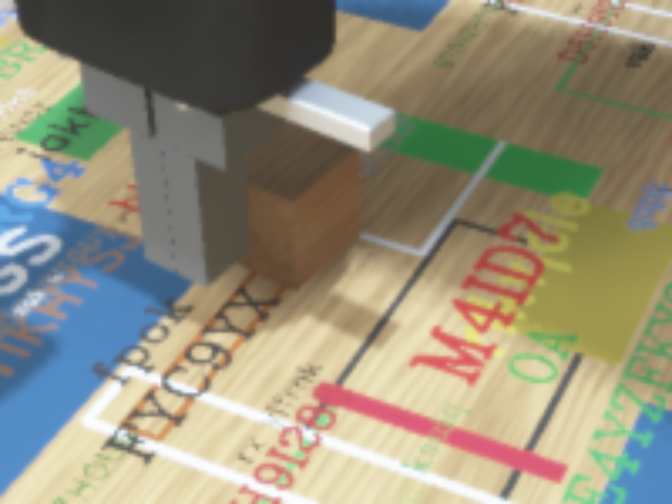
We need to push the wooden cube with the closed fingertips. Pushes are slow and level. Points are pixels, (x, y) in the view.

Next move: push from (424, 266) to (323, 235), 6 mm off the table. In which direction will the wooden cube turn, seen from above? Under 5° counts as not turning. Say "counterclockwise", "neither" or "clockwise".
neither
